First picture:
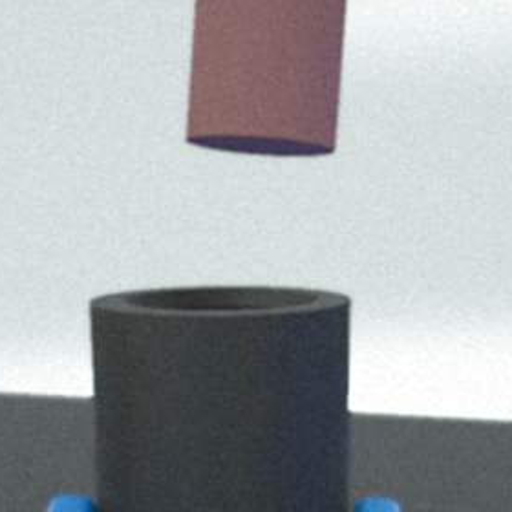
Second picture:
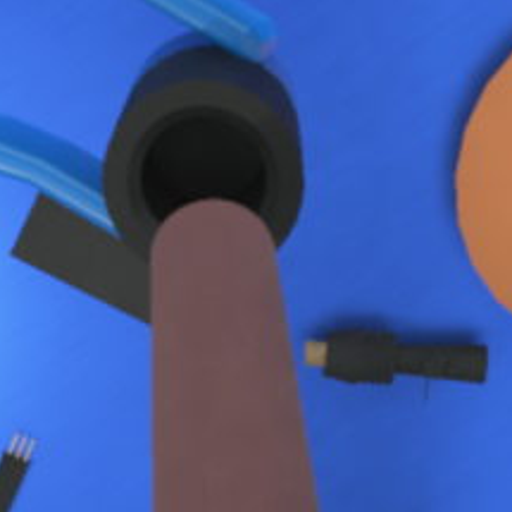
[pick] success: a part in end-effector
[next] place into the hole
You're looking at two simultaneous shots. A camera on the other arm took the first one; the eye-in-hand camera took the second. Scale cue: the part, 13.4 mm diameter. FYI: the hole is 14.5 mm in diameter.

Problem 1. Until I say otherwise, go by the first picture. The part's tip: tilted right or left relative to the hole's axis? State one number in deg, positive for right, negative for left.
-5

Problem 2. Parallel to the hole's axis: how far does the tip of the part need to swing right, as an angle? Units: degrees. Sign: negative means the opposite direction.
5

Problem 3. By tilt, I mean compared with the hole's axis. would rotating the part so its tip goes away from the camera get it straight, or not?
yes

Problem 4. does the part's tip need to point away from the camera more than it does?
yes

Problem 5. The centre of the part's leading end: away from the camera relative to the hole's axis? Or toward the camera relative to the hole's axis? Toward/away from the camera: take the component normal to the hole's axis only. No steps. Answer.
away

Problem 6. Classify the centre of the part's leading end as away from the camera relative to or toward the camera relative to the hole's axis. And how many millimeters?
away, 4 mm
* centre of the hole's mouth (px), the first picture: [220, 298]
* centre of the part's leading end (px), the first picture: [260, 146]
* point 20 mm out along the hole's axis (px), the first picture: [217, 62]
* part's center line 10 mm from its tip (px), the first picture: [268, 31]
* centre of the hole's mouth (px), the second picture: [203, 183]
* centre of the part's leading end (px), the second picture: [213, 259]
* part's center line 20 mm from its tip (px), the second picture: [220, 344]
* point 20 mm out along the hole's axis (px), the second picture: [196, 231]
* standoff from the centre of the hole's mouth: 13 mm
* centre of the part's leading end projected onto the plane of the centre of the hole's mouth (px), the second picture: [216, 226]
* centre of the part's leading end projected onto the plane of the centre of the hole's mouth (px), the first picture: [261, 293]

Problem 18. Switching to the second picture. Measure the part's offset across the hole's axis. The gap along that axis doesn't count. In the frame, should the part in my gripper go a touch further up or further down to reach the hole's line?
up
